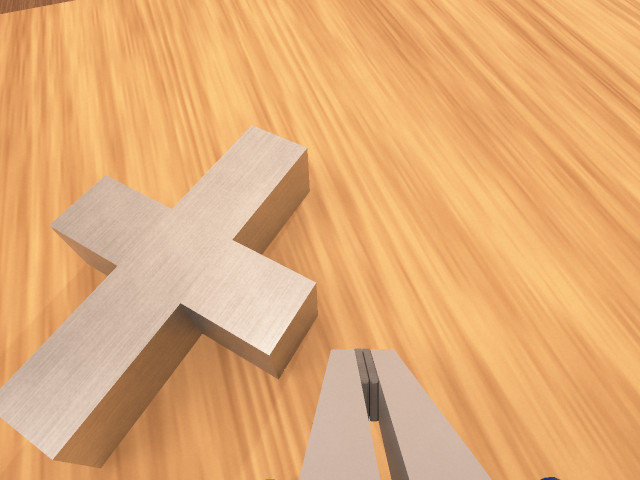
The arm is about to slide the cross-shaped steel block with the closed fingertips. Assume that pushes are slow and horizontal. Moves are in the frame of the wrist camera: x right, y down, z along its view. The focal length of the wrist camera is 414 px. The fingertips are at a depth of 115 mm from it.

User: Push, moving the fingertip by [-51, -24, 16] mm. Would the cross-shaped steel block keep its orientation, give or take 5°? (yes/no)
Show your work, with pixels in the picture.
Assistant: The push goes from [361, 365] to [194, 274].
In the picture, it goes mostly left.
The center of mass is at [187, 271]. Projected to the push's height, it's at [184, 266].
The push's line passes through the center of mass.
Pushing left, through the center of mass, slides it with almost no turn.
Answer: yes
